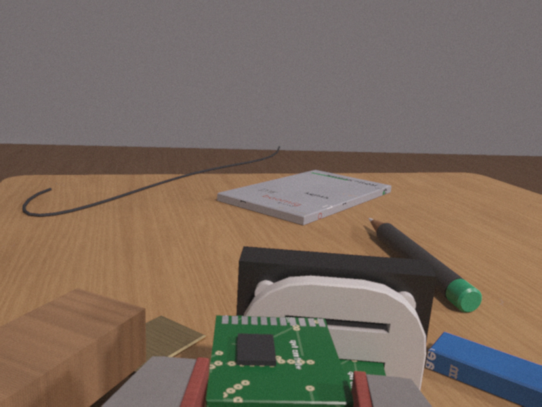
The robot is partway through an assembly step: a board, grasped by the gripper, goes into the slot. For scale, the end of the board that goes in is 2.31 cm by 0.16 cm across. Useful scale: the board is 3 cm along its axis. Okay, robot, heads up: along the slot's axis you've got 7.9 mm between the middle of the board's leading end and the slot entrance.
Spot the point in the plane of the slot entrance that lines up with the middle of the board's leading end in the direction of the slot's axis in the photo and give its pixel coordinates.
(272, 302)
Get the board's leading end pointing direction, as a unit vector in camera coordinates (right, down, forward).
[-0.06, -0.22, 0.97]
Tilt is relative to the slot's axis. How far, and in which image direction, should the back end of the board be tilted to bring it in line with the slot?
7° to the left
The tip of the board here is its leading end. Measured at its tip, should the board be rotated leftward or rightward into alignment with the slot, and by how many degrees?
Rightward, 7°
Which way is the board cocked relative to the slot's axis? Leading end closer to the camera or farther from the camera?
Farther
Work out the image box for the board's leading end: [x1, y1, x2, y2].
[215, 314, 324, 325]
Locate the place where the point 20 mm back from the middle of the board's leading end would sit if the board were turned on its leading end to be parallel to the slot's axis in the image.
(263, 376)
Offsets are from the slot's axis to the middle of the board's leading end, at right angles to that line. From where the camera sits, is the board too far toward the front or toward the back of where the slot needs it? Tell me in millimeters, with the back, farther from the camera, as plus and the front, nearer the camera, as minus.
-5 mm
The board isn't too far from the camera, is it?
No, it isn't.
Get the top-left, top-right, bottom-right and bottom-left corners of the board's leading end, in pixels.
(216, 314), (324, 318), (324, 325), (215, 321)
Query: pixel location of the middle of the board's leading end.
(270, 319)
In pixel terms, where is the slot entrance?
(336, 324)
